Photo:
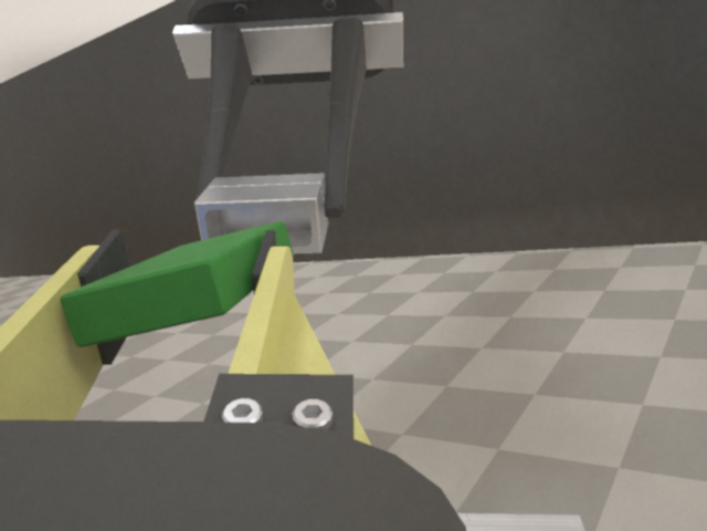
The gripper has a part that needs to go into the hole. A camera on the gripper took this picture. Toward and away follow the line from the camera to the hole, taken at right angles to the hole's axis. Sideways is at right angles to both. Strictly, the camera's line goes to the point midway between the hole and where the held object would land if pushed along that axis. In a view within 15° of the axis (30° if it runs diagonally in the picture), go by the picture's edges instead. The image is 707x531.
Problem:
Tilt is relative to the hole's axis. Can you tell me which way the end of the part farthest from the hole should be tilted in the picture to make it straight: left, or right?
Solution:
Right

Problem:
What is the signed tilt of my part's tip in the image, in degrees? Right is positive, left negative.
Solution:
11°

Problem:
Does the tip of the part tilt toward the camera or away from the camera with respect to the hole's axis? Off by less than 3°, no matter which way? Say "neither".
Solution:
away

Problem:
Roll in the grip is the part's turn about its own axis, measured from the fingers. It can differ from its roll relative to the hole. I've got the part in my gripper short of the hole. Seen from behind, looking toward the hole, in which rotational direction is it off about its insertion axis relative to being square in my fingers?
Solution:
Counter-clockwise

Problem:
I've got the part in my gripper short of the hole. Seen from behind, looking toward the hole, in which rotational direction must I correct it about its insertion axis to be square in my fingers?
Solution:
Clockwise

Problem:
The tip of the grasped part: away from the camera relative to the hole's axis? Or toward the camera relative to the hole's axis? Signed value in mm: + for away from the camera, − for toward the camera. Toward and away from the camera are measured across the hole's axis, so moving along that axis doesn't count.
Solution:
-5.9

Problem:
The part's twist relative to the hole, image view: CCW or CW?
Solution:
CCW
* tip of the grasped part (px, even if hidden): (236, 251)
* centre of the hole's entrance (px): (258, 228)
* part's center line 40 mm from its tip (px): (164, 292)
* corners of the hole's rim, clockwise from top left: (203, 210), (309, 206), (313, 246), (210, 249)
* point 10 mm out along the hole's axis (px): (251, 242)

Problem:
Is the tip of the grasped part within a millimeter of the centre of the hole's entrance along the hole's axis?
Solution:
no
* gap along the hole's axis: 29.9 mm
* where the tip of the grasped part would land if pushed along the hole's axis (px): (259, 207)
